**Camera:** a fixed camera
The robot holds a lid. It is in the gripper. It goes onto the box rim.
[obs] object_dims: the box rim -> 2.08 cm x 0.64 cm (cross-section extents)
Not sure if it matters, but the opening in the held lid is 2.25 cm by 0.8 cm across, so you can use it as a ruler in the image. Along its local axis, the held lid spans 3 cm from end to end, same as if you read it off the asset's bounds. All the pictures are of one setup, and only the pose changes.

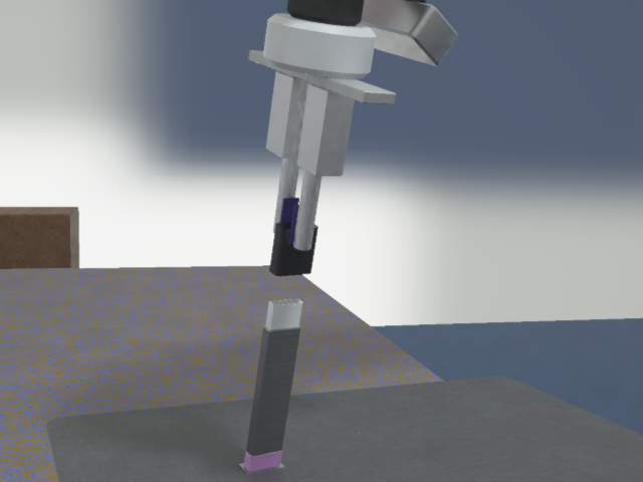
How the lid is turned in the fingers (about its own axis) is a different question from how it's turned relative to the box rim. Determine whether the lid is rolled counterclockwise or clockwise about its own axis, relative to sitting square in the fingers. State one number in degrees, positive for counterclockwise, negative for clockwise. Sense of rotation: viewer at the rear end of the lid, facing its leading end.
0

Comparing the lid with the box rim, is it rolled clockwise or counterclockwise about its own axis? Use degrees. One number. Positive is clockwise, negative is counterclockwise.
0

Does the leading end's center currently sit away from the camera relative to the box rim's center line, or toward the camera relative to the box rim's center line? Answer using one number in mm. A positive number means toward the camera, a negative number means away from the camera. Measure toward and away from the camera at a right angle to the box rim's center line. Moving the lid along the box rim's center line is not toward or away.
0.0
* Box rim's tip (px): [285, 302]
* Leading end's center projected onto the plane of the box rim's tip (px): [285, 302]
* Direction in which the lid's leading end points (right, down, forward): [-0.15, 0.94, 0.31]
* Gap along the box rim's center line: 19.6 mm

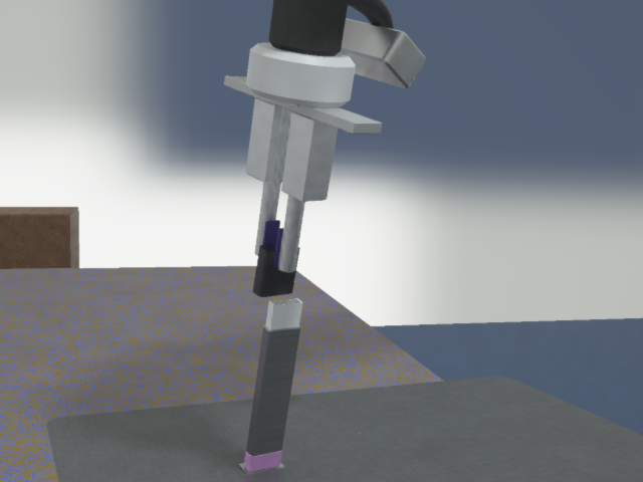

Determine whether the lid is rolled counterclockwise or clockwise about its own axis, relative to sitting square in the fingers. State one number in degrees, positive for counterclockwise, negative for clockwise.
0

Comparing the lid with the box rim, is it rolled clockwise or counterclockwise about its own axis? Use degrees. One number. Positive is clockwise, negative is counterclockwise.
-7

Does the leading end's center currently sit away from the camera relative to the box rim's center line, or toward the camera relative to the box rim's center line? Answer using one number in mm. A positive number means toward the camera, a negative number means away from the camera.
-9.7
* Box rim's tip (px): [285, 302]
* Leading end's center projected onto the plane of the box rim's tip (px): [272, 294]
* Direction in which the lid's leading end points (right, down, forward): [-0.17, 0.93, 0.31]
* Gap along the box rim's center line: 1.4 mm

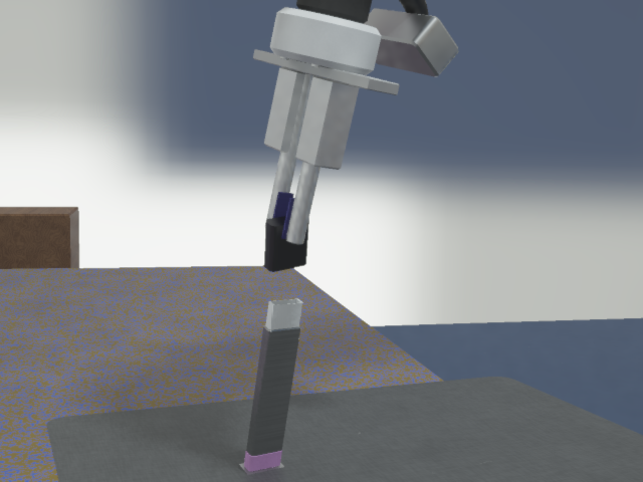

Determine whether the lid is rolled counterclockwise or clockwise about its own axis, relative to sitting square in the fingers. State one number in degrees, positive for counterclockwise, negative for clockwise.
-1

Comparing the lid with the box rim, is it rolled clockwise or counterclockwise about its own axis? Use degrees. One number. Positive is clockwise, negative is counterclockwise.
0

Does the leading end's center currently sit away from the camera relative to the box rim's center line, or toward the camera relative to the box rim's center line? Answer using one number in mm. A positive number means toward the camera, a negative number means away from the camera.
-2.7
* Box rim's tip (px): [285, 302]
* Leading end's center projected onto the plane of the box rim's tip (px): [280, 299]
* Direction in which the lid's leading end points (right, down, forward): [-0.06, 0.91, 0.42]
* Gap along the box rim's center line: 22.5 mm

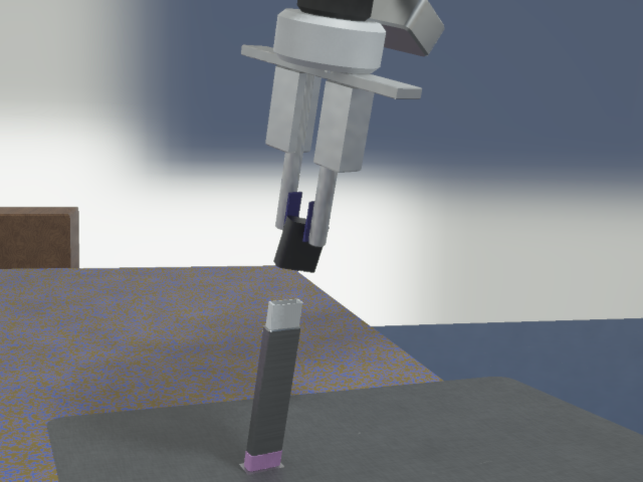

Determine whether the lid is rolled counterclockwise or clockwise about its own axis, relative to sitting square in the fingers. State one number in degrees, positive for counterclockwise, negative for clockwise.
-23

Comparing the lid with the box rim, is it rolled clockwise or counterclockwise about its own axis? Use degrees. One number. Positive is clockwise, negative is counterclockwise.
11

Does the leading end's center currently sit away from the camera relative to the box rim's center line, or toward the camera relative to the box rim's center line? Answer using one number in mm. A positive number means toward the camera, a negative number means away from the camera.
-0.8
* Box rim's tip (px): [285, 302]
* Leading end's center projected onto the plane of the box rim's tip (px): [288, 302]
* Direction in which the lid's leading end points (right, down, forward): [-0.30, 0.91, 0.28]
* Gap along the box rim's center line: 22.7 mm
